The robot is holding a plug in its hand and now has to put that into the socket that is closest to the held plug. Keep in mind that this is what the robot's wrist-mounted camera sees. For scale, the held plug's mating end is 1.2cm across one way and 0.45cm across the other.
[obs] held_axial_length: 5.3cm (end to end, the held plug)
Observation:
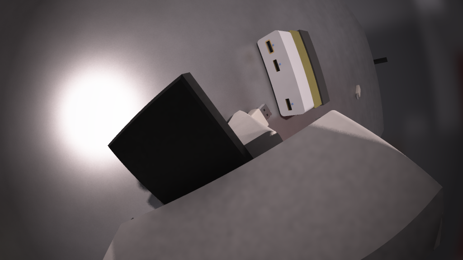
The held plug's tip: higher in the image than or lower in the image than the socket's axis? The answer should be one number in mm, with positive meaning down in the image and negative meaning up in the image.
-4.3
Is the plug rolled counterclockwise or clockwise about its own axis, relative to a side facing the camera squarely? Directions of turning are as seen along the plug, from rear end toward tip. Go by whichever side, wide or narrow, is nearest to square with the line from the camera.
clockwise
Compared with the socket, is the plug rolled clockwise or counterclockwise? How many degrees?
counterclockwise, 1°
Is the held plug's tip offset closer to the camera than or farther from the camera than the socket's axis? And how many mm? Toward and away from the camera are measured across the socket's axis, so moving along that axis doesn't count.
farther, 1.5 mm
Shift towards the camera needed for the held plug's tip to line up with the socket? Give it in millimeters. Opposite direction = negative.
1.5
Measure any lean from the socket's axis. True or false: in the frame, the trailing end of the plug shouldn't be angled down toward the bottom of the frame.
True
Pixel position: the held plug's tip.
[267, 109]
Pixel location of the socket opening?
[288, 104]
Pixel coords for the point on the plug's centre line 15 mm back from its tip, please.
[258, 119]
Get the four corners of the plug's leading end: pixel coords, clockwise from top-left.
[262, 104], [265, 103], [272, 114], [268, 114]
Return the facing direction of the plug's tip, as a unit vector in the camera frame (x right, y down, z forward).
[0.62, -0.64, 0.45]
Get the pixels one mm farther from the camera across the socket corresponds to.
0.8
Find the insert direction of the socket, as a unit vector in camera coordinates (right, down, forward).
[0.77, -0.35, 0.52]
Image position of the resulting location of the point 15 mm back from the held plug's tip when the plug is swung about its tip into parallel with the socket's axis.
[255, 114]
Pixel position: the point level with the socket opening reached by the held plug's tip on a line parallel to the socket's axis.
[285, 101]
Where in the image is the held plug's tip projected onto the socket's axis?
[270, 113]
